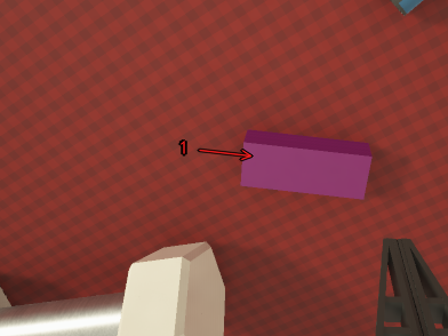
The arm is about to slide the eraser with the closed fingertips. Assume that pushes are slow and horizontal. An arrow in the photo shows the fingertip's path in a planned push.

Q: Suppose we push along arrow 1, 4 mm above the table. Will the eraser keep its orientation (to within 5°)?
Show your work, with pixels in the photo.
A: The push goes from (199, 150) to (250, 155).
In the photo, it goes mostly right.
The center of mass is at (305, 164).
The push's line passes through the center of mass.
Pushing right, through the center of mass, slides it with almost no turn.
Answer: Yes.
